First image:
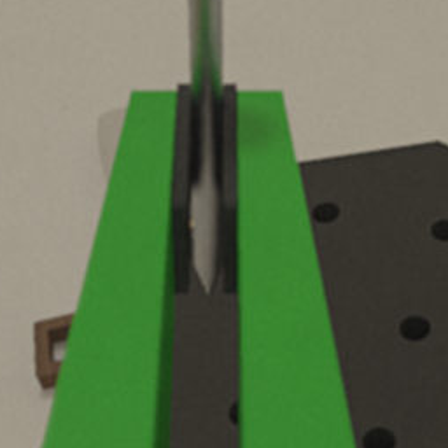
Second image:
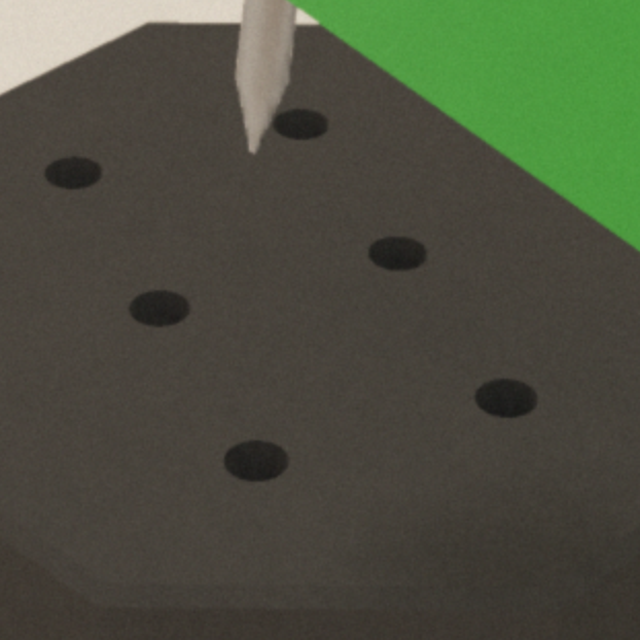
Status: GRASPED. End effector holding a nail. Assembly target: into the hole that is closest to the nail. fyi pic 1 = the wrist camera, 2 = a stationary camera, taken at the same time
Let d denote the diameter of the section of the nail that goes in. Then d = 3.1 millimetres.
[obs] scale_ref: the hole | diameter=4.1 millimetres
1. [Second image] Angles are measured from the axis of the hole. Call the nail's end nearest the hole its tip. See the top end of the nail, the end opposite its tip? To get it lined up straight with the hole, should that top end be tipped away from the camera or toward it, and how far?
Toward the camera, 9 degrees.
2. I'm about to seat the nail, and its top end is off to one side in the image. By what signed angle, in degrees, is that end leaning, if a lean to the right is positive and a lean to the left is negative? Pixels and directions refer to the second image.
6°
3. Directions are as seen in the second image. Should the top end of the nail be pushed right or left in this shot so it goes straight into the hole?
Left.
